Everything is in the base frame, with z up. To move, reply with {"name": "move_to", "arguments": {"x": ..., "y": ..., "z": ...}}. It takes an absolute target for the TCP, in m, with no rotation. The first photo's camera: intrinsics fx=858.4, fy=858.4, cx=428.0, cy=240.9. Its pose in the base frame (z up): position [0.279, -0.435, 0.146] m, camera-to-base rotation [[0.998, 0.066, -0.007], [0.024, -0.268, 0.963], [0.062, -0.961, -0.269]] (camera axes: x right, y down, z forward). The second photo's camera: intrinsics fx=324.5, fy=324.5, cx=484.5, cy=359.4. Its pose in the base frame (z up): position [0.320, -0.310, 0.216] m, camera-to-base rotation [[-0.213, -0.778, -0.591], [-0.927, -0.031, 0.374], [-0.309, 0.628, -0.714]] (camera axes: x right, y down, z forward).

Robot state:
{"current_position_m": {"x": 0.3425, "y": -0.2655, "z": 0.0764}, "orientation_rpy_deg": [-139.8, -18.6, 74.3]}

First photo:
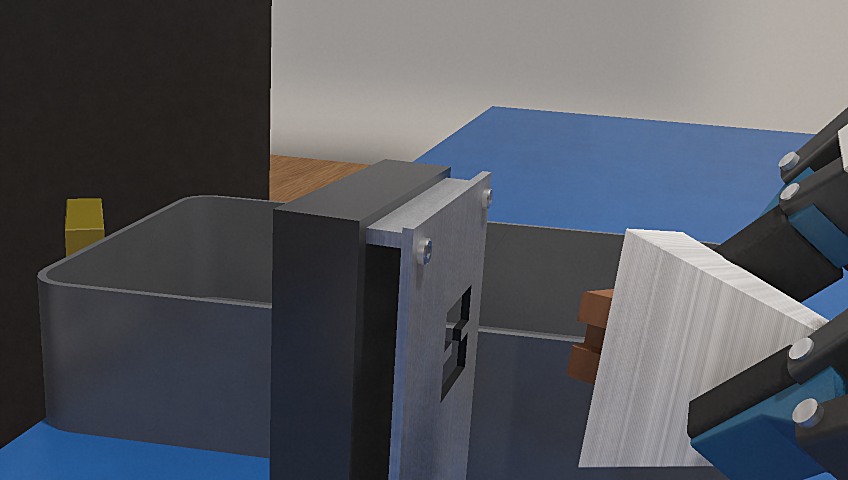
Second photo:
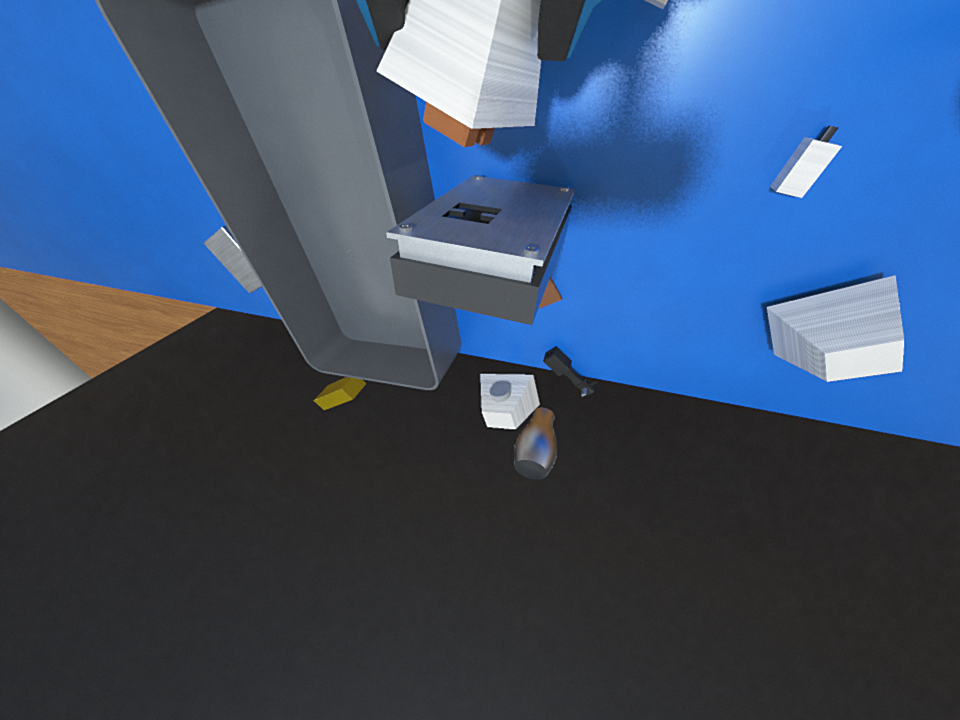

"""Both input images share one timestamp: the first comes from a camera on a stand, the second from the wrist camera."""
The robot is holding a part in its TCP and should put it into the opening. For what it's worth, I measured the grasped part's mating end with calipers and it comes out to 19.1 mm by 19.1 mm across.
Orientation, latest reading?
[-139.8, -18.6, 74.3]

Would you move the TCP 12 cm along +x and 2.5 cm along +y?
{"name": "move_to", "arguments": {"x": 0.4625, "y": -0.2405, "z": 0.0764}}

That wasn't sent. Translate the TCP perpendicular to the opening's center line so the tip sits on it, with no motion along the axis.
{"name": "move_to", "arguments": {"x": 0.3413, "y": -0.2698, "z": 0.0698}}
